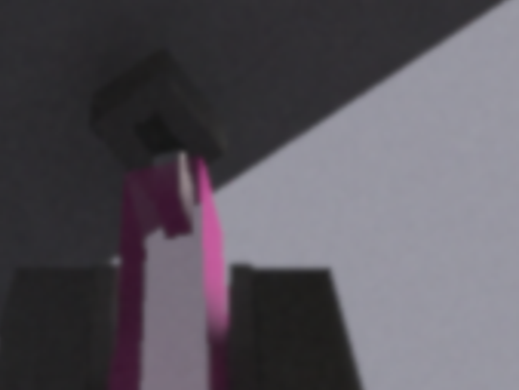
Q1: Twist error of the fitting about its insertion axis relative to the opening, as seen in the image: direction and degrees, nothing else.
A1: clockwise 21°
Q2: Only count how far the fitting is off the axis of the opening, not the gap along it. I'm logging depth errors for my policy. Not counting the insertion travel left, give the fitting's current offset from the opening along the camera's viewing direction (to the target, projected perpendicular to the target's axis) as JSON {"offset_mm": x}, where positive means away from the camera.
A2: {"offset_mm": -1.2}
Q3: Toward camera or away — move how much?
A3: 1.2 mm away from the camera.
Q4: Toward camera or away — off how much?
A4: 1.2 mm toward the camera.
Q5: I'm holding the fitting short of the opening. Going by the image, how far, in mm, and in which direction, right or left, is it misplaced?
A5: 1.6 mm, right
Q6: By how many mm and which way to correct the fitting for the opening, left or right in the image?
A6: 1.6 mm left
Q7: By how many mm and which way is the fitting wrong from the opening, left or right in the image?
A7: 1.6 mm right
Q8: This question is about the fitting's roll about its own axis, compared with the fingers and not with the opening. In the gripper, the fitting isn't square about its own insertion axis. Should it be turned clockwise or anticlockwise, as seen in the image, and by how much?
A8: clockwise, 15°
